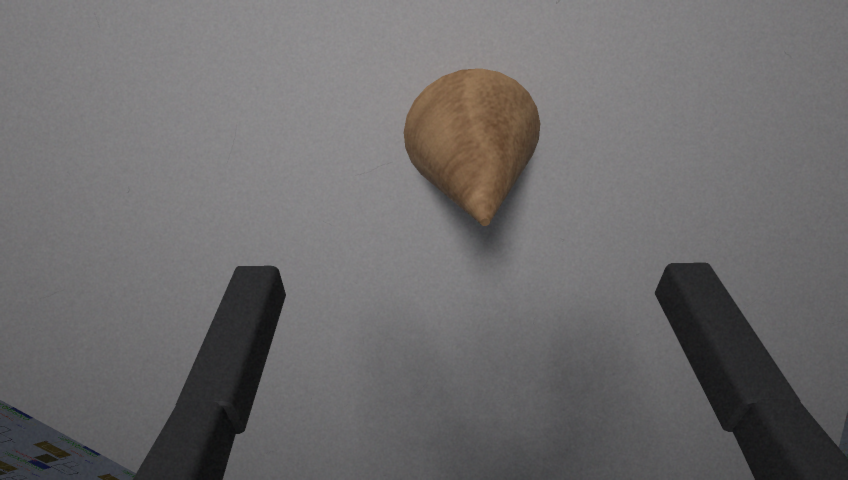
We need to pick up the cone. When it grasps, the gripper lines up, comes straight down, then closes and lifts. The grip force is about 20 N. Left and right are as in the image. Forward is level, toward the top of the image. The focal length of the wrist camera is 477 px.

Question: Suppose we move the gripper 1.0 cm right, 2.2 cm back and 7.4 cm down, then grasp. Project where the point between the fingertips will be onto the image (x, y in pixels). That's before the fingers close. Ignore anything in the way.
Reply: (479, 184)

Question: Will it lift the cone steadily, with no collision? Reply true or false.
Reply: true

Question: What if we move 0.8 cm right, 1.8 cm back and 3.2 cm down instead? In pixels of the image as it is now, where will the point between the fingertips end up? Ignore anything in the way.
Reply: (486, 248)

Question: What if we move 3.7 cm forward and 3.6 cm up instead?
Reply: (508, 273)

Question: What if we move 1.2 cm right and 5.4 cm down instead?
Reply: (495, 162)
